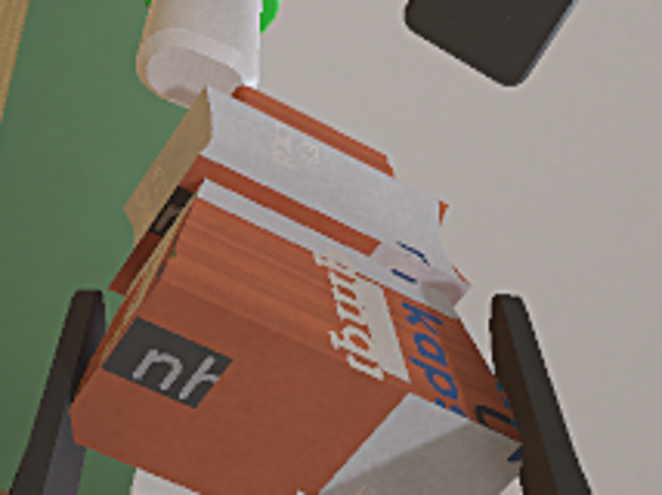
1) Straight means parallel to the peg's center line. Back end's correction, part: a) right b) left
b
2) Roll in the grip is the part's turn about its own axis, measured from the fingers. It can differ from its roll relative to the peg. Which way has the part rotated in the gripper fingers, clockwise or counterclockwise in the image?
Clockwise
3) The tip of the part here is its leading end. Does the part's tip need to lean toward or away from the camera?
It needs to lean toward the camera.
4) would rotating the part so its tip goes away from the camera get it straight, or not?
no
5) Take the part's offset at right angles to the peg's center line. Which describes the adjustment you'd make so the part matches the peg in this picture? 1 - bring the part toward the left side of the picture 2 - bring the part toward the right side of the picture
1
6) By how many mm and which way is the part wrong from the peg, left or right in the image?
14.3 mm right
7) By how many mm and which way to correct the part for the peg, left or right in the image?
14.3 mm left
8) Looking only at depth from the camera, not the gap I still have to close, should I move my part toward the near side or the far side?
Toward the near side.
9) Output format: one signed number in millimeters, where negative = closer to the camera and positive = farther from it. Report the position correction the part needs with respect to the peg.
-6.6
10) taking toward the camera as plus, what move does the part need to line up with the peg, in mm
+6.6 mm
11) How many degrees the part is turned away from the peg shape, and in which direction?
4° clockwise
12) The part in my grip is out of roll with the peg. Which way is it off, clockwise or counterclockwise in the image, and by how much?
Clockwise, by 4°.
